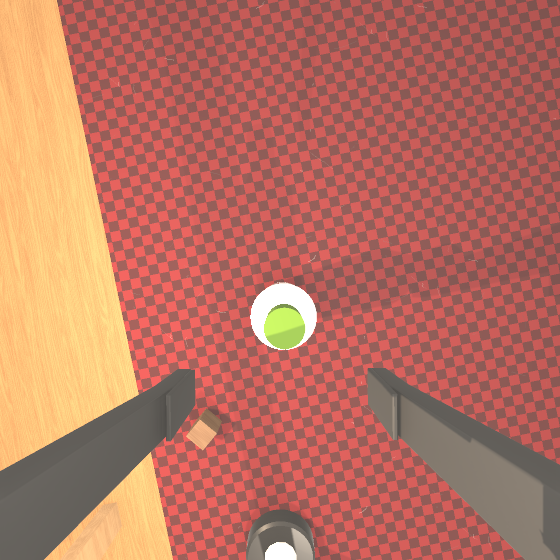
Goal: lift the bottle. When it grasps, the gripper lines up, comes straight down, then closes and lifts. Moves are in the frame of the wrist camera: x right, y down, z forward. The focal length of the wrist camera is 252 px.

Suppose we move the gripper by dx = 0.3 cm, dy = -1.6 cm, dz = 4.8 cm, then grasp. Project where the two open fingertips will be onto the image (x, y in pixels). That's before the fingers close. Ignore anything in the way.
[220, 339] and [349, 338]

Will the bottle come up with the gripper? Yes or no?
Yes

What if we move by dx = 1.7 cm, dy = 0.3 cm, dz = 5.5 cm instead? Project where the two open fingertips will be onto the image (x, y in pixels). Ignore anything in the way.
[240, 361] and [364, 360]

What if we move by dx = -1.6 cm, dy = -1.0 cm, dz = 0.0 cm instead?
[167, 369] and [339, 368]

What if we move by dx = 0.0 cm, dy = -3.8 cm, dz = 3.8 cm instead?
[213, 311] and [349, 310]

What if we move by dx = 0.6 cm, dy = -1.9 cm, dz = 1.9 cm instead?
[214, 345] and [366, 344]
